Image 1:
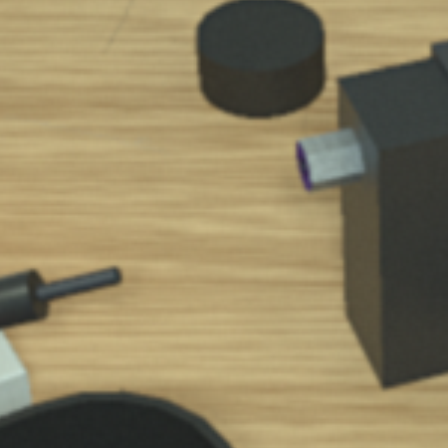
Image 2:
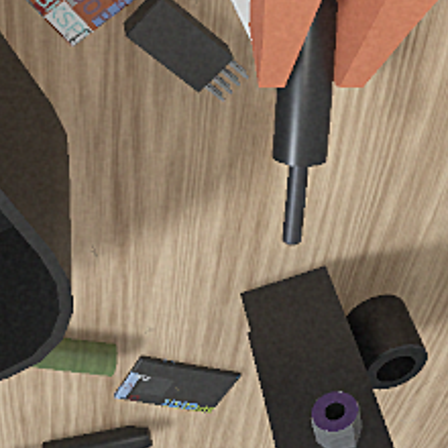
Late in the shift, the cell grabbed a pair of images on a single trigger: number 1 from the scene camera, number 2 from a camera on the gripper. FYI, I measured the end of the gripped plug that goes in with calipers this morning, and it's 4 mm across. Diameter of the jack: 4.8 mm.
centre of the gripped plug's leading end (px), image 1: (119, 274)
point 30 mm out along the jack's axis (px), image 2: (318, 335)
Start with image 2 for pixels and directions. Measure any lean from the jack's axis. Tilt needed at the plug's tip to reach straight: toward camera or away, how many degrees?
Away, 21°
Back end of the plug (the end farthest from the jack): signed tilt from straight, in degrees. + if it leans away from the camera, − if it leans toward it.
21°
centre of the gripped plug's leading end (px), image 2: (291, 242)
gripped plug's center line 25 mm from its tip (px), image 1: (7, 301)
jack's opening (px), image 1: (303, 166)
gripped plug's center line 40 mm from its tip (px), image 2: (307, 45)
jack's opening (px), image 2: (334, 411)
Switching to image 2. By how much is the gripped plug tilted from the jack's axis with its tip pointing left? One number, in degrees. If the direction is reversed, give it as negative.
18
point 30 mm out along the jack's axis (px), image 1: (159, 199)
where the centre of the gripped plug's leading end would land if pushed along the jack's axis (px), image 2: (317, 352)
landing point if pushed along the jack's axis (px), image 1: (306, 231)
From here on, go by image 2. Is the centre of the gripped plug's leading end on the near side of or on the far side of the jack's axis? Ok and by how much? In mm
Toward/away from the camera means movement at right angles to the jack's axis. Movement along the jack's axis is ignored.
far side, 17.5 mm
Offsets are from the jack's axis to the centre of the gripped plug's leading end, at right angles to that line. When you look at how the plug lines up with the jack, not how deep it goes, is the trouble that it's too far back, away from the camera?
Yes
